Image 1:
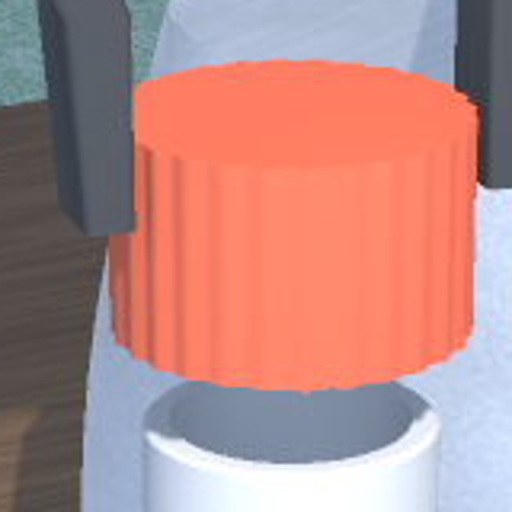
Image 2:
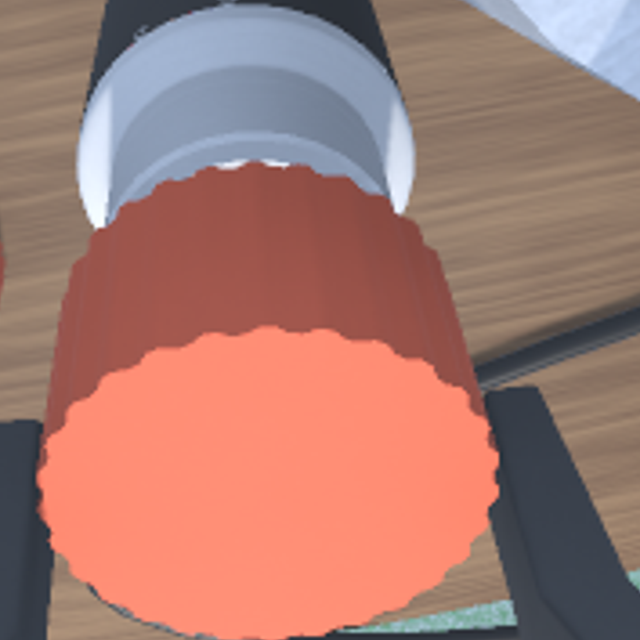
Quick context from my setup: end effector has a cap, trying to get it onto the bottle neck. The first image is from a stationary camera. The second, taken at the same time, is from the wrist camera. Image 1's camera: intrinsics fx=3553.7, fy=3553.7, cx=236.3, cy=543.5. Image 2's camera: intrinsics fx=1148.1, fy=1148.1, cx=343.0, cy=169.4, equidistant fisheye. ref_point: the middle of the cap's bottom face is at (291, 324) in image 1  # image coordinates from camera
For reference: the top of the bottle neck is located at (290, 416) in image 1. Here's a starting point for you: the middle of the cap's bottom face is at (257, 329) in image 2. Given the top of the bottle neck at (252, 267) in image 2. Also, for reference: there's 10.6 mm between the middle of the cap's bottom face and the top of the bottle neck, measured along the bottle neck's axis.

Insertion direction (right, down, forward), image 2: [-0.10, -0.51, 0.85]
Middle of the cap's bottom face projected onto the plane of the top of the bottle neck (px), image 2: (252, 267)
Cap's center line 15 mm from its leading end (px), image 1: (291, 191)
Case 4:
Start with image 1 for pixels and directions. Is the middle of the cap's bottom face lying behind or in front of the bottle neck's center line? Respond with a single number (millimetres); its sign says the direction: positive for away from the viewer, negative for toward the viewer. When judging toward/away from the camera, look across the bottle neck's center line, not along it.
0.0
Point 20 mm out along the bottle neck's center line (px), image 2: (261, 393)
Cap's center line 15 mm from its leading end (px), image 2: (264, 435)
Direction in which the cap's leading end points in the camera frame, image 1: [0.00, 0.91, 0.41]
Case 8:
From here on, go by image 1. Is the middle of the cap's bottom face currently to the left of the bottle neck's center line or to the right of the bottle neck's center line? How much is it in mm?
0.0 mm
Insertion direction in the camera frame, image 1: [0.00, 0.91, 0.41]
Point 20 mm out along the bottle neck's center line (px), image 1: (291, 241)
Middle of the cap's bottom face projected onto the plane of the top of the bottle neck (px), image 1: (291, 416)
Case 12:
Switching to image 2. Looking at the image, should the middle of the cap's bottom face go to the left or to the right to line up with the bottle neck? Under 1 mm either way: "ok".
ok
